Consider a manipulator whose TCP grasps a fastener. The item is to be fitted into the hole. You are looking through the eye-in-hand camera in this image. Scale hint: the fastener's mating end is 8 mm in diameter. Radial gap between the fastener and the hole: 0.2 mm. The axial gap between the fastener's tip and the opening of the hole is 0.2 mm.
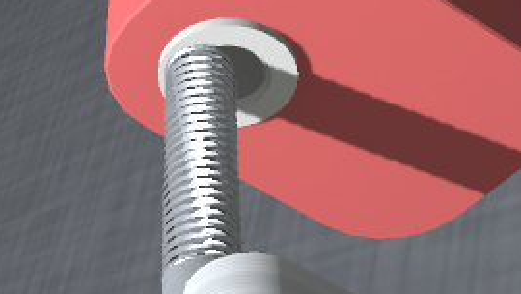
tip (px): (200, 69)
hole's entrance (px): (228, 77)
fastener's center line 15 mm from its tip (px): (201, 171)
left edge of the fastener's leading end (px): (166, 69)
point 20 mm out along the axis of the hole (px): (232, 217)
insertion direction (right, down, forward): [0.02, -0.57, 0.82]
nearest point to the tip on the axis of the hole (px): (228, 78)
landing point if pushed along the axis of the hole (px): (200, 68)
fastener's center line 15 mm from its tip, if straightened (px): (201, 171)
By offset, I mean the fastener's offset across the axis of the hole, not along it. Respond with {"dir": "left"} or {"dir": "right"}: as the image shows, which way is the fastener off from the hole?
{"dir": "left"}
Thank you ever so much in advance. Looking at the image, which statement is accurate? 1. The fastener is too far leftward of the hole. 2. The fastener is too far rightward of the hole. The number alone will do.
1
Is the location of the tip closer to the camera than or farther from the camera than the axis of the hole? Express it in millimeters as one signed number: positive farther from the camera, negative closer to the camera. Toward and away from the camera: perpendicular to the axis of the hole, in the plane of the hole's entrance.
-1.5
